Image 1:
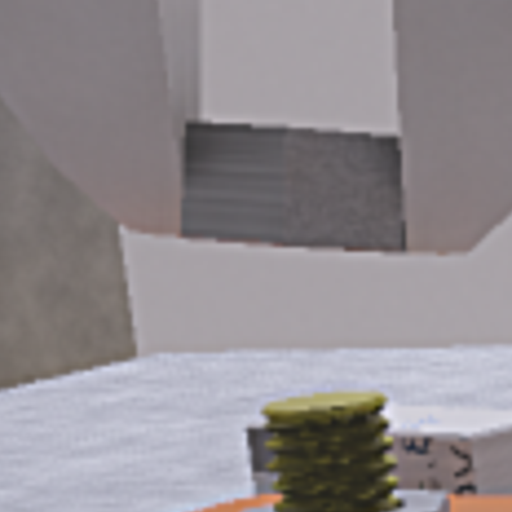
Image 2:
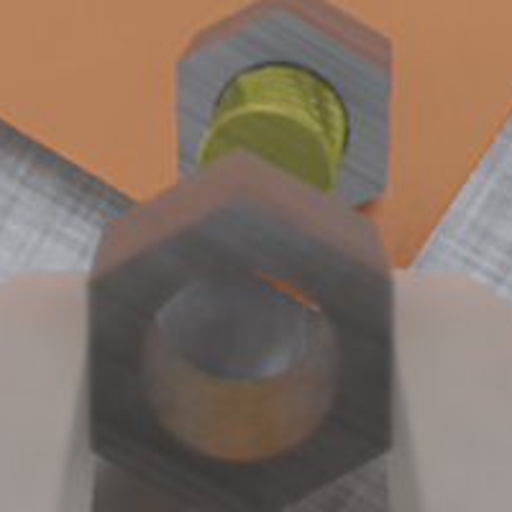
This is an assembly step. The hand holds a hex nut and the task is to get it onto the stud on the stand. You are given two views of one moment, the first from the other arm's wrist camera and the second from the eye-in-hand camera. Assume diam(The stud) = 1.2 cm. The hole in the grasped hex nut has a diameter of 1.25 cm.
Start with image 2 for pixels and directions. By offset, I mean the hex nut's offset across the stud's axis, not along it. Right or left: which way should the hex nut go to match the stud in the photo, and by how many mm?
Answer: Left, 1.2 mm
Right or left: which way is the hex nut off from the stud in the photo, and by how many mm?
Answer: Right, 1.2 mm
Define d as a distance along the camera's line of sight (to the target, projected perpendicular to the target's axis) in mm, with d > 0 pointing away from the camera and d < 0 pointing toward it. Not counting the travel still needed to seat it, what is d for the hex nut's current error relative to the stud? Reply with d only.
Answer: 3.0
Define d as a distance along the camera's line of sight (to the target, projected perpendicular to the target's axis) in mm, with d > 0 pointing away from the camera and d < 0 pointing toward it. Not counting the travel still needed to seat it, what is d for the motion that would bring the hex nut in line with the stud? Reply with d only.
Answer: -3.0
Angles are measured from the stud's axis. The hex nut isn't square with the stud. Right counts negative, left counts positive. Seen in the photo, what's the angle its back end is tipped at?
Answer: -7.1°
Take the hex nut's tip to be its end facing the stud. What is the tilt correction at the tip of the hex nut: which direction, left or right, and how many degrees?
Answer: Right, 7.1°
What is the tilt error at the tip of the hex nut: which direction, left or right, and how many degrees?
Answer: Left, 7.1°
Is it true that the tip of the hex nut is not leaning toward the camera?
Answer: Yes
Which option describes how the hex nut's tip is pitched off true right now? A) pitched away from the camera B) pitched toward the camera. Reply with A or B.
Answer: A
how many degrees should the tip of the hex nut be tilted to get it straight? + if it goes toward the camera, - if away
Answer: +7.3°
